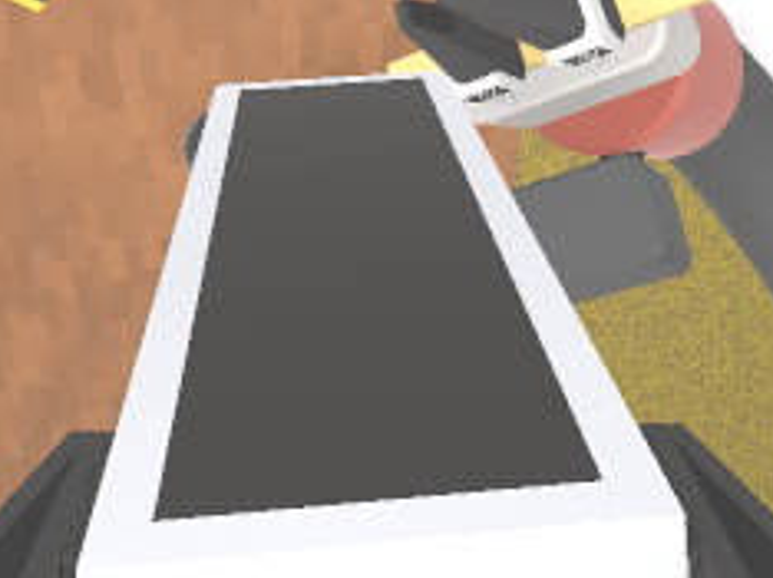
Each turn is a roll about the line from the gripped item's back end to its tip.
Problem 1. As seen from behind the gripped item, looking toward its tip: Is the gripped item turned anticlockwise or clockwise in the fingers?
anticlockwise
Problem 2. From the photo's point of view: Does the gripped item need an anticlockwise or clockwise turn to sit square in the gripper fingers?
clockwise
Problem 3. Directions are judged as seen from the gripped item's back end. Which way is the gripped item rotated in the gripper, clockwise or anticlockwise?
anticlockwise
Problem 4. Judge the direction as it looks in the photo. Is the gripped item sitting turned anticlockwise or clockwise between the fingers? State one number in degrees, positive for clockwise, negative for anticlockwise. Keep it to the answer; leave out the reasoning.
-2
